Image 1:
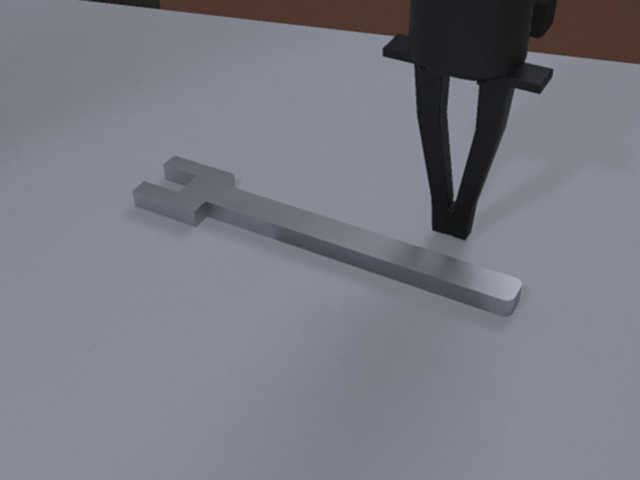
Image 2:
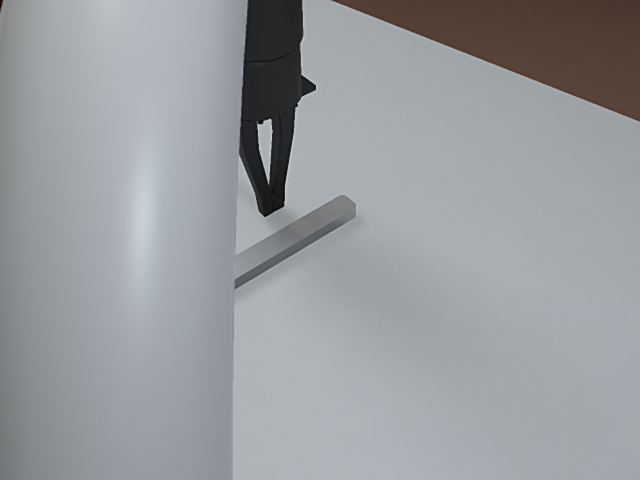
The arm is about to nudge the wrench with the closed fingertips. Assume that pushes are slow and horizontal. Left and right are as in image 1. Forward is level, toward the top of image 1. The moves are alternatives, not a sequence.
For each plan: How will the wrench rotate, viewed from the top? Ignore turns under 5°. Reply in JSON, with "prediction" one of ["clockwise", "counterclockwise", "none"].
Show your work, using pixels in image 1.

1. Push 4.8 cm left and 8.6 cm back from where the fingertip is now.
Center of mass: [304, 229]
Path: [451, 230] to [384, 325]
Looking along the push, its line passes 8.4 cm left of the center of mass.
Pushing on the left turns it clockwise.
Answer: {"prediction": "clockwise"}

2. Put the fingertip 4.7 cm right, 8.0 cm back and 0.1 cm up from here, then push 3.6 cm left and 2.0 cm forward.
Center of mass: [304, 229]
Path: [548, 314] to [480, 292]
Looking along the push, its line passes 0.3 cm left of the center of mass.
That leaves almost no lever to turn it.
Answer: {"prediction": "none"}

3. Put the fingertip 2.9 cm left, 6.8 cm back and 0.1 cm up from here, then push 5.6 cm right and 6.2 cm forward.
Center of mass: [304, 229]
Path: [414, 301] to [494, 234]
Looking along the push, its line passes 9.5 cm right of the center of mass.
Pushing on the right turns it counterclockwise.
Answer: {"prediction": "counterclockwise"}
